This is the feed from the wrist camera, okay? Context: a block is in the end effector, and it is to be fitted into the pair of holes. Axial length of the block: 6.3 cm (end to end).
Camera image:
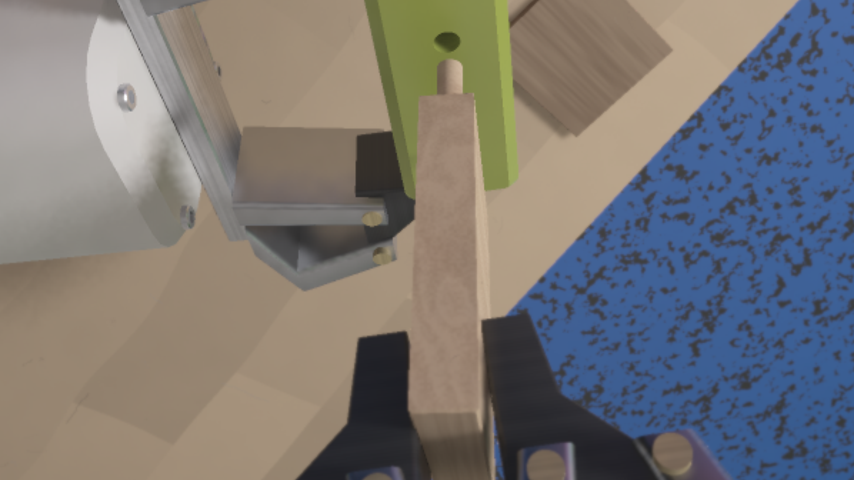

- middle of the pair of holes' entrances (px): [453, 94]
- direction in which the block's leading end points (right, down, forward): [0.03, -0.78, 0.63]
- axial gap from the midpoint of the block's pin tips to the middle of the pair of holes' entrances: 5.1 mm
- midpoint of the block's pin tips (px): [456, 113]
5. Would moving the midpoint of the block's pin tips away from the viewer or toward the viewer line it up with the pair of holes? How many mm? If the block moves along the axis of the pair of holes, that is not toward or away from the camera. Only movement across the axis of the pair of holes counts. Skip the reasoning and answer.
0.1 mm toward
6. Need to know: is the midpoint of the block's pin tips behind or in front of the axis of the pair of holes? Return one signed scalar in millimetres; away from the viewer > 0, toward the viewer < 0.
0.1
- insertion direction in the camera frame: [-0.09, -0.72, 0.69]
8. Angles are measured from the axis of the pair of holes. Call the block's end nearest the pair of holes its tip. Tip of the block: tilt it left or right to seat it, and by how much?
Left by 7°
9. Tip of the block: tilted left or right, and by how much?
Right by 7°
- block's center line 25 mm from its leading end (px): [456, 228]
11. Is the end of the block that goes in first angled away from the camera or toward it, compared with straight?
toward
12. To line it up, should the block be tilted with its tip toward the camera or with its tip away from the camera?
Tilt it 4° with its tip away from the camera.
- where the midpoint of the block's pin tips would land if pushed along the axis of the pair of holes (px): [453, 94]
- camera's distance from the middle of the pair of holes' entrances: 16.6 cm
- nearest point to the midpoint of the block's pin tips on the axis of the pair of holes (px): [457, 113]
